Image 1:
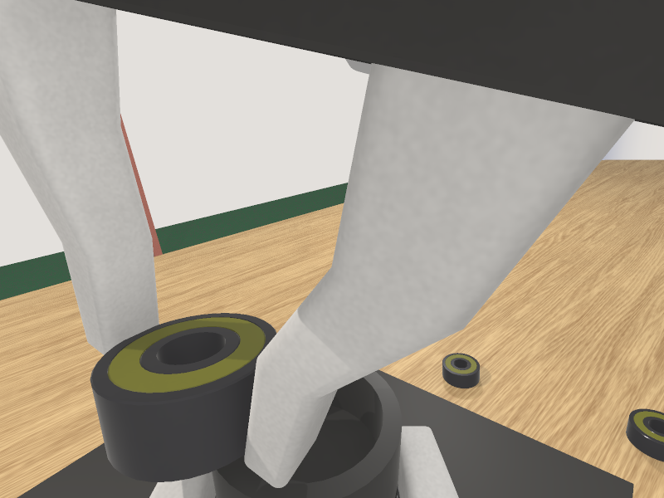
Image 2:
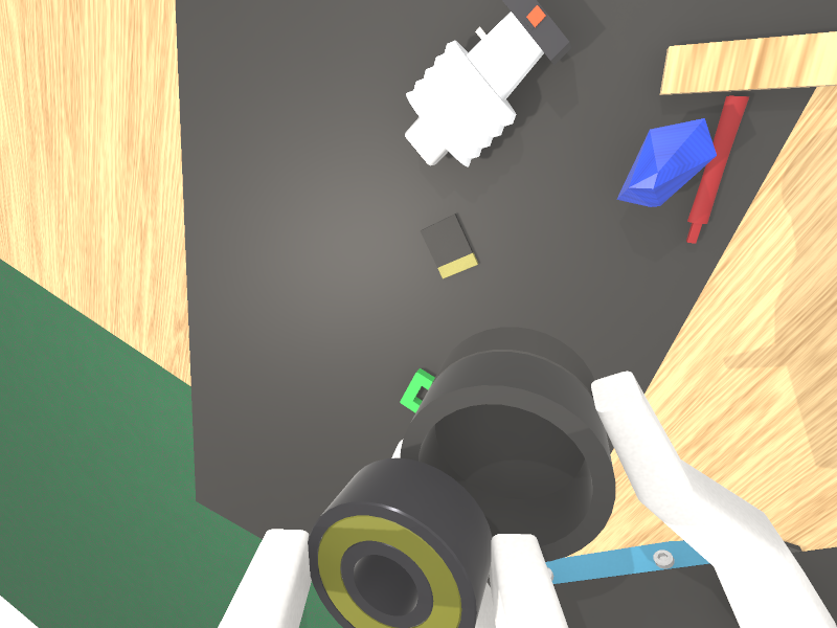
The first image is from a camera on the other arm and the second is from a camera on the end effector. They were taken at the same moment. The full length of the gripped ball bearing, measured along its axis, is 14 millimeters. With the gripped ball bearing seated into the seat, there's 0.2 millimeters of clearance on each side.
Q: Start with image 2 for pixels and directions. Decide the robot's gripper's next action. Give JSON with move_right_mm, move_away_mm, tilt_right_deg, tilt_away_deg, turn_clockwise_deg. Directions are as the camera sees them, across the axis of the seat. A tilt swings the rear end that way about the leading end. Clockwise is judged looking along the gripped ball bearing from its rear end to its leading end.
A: {"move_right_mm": 13.5, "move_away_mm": -16.1, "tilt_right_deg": 5, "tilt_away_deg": 4, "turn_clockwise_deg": 0}
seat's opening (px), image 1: x=306, y=409
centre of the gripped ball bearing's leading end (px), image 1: x=201, y=410
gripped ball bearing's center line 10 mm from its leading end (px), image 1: x=195, y=365
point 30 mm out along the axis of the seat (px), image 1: x=299, y=282
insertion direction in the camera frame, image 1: [0.01, 0.94, 0.33]
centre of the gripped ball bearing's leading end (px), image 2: x=413, y=530
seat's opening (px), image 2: x=500, y=480
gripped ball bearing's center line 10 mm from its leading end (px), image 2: x=394, y=568
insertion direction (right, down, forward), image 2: [0.28, -0.32, 0.90]
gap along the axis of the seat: 4 mm
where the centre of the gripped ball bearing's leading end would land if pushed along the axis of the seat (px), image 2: x=419, y=516
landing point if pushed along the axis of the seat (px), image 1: x=204, y=425
